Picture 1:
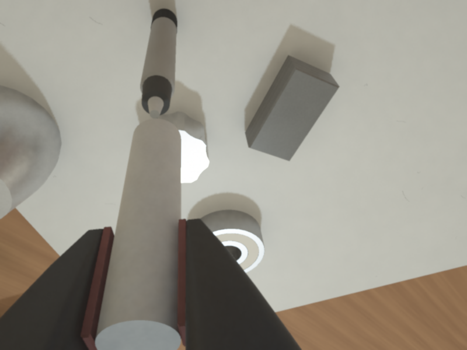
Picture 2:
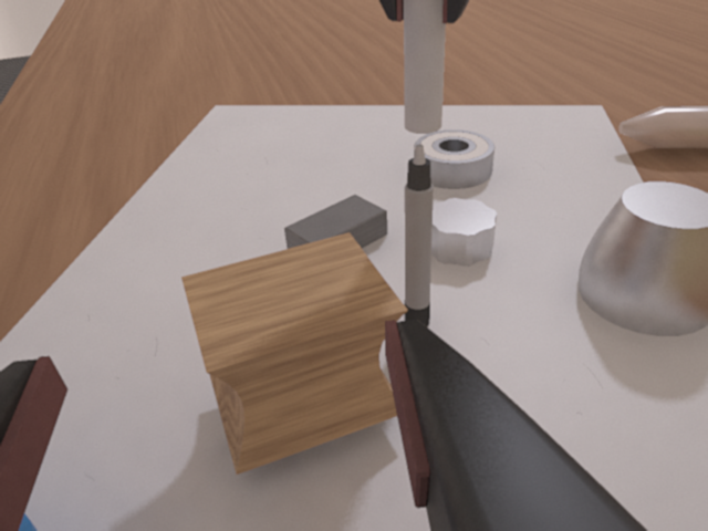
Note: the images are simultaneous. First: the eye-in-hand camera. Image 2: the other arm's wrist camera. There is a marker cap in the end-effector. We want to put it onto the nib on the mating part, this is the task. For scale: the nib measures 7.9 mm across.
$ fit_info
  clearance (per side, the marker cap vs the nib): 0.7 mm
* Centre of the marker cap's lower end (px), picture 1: (157, 138)
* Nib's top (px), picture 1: (154, 114)
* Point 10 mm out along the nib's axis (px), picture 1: (152, 136)
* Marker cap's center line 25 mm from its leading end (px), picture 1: (150, 210)
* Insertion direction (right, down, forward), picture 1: [-0.10, -0.63, 0.77]
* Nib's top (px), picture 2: (419, 145)
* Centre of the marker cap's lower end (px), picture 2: (422, 126)
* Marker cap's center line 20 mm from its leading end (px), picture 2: (424, 61)
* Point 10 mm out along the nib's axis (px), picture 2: (419, 114)
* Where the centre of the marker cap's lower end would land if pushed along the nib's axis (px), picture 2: (422, 140)
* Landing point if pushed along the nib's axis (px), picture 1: (158, 129)
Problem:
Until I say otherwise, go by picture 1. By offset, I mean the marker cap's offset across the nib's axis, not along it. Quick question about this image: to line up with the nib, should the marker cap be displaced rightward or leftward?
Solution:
It should be displaced leftward.
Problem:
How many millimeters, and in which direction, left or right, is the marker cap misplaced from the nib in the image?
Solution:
1 mm, right
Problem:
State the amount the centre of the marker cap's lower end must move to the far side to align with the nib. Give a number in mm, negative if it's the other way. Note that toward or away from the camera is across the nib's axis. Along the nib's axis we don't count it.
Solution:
-4
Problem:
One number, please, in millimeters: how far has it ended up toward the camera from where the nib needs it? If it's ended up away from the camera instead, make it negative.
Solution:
-4 mm
